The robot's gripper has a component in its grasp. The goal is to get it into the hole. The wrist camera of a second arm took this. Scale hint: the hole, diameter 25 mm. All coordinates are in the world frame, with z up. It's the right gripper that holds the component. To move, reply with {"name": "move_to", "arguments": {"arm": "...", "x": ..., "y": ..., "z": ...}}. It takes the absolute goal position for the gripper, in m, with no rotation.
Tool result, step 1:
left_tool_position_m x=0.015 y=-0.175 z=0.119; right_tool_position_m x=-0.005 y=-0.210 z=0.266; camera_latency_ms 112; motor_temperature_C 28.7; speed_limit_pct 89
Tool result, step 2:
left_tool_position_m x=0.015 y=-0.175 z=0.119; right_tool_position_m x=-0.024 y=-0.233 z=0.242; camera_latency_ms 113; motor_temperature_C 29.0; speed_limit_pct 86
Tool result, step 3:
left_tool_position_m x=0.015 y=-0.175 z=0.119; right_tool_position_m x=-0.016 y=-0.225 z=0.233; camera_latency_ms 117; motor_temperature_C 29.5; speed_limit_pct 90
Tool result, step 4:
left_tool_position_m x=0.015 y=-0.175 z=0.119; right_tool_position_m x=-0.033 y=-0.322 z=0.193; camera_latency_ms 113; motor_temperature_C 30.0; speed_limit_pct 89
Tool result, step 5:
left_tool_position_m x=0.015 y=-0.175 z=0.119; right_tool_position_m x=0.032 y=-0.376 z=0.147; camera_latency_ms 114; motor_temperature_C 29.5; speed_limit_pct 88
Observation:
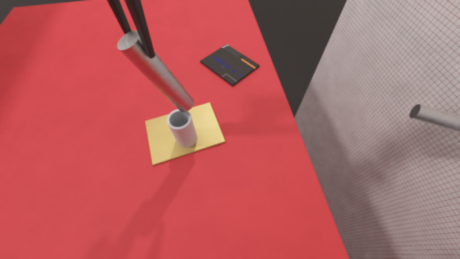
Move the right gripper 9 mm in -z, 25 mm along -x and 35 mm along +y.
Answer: {"name": "move_to", "arguments": {"arm": "right", "x": 0.007, "y": -0.341, "z": 0.138}}
